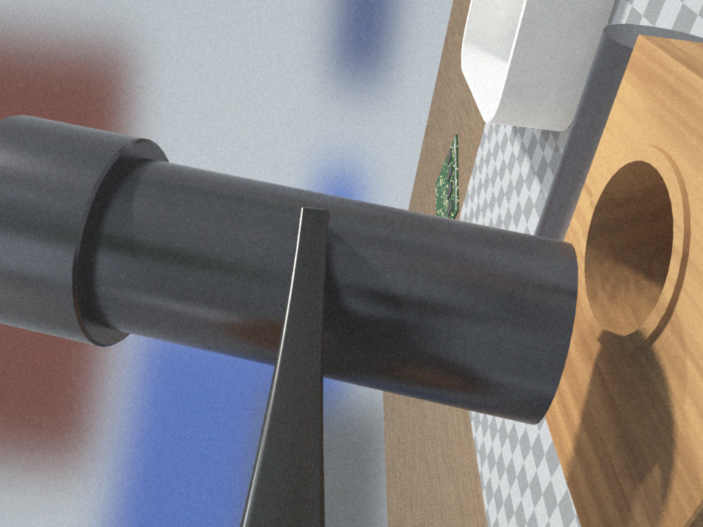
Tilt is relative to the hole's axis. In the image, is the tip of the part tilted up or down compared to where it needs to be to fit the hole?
down
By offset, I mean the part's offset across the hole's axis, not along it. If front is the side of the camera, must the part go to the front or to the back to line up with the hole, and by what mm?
To the back, 6.1 mm.
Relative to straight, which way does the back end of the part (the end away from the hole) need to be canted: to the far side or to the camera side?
Camera side
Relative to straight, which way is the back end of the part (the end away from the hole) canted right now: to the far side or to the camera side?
Far side
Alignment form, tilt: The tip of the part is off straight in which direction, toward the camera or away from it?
The tip is off straight by 9.4° toward the camera.
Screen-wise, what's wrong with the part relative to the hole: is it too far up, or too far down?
It's too far down on the screen.
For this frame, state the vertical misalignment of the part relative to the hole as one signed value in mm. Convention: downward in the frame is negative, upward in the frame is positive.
-15.6 mm
